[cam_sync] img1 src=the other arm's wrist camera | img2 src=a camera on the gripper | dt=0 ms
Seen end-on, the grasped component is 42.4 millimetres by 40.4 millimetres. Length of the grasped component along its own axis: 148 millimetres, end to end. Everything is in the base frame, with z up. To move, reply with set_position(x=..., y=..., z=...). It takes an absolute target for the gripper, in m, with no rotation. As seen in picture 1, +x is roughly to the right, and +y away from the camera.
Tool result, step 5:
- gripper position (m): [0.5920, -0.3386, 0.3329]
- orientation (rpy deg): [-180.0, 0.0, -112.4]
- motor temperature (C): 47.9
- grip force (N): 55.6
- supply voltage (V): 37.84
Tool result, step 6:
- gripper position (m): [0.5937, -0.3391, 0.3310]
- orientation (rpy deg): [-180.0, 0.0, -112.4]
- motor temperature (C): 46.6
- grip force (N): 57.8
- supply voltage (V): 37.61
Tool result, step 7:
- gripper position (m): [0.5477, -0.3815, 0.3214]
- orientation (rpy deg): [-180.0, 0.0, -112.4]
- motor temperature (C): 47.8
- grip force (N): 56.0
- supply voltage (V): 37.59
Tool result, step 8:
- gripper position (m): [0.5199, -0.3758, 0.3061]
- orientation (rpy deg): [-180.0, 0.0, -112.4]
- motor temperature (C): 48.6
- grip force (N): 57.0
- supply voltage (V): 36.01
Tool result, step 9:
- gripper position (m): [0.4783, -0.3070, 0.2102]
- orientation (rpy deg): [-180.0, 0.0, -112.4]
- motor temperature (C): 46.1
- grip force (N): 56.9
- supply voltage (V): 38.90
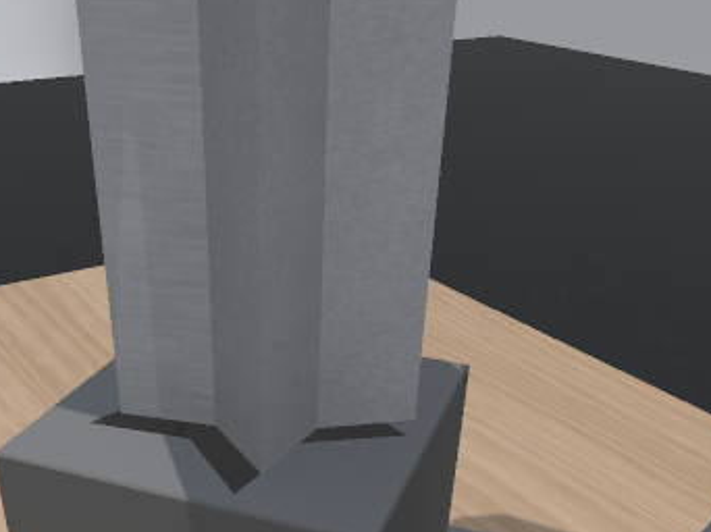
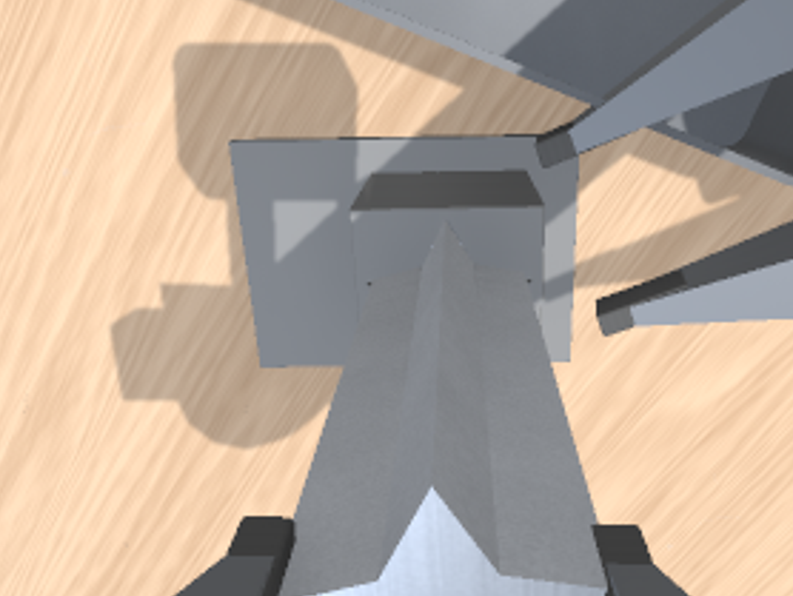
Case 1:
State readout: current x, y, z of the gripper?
[0.4783, -0.3070, 0.2102]
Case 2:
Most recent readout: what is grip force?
56.9 N
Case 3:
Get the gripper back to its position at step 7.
set_position(x=0.5477, y=-0.3815, z=0.3214)
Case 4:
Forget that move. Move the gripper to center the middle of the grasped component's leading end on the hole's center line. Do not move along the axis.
set_position(x=0.4755, y=-0.3059, z=0.2102)
